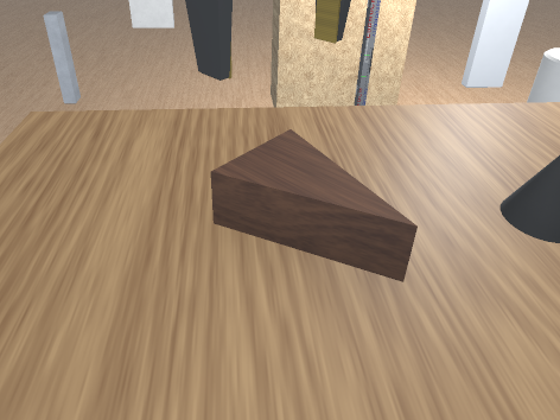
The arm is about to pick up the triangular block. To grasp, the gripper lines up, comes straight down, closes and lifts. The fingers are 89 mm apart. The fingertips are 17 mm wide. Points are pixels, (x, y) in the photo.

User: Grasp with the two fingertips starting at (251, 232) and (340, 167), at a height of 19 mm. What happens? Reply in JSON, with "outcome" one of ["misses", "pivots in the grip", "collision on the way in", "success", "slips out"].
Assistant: {"outcome": "success"}
